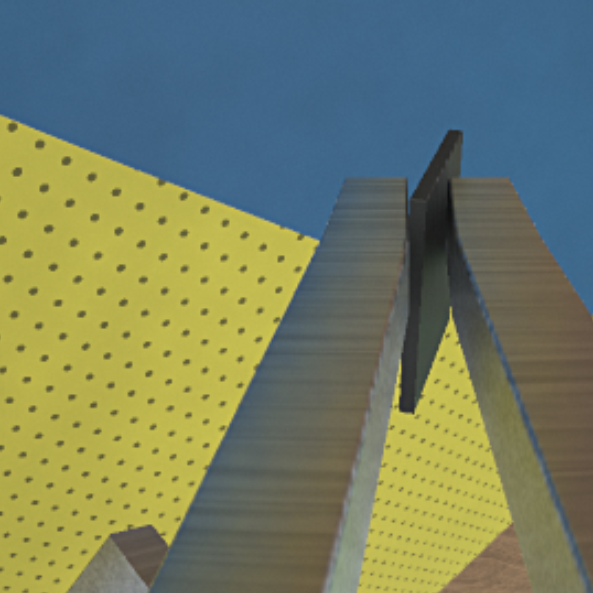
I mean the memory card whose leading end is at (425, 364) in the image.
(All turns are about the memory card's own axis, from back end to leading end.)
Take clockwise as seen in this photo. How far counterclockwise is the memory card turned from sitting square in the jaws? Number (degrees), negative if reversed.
-14
